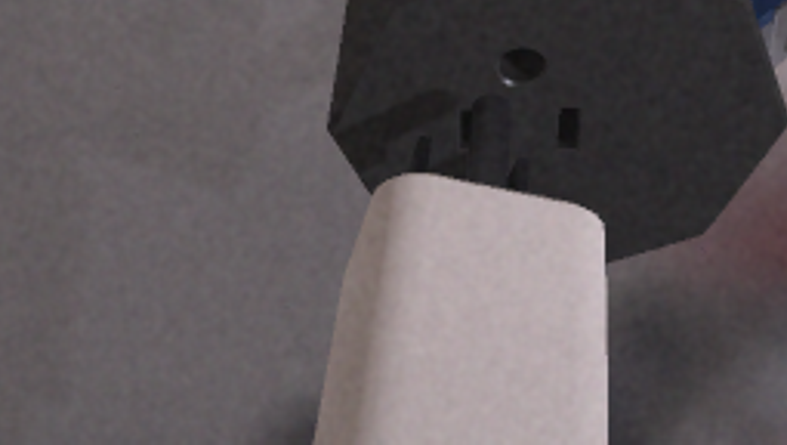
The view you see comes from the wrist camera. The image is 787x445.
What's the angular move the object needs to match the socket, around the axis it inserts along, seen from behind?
14.9 degrees counterclockwise
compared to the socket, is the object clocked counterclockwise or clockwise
clockwise
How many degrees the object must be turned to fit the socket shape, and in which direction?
14.9° counterclockwise
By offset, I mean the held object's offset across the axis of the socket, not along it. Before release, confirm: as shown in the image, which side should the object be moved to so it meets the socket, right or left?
Right
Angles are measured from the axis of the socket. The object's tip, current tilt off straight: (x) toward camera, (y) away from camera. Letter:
x
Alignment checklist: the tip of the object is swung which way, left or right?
right
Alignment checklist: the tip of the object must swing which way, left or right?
left
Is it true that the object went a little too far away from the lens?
Yes
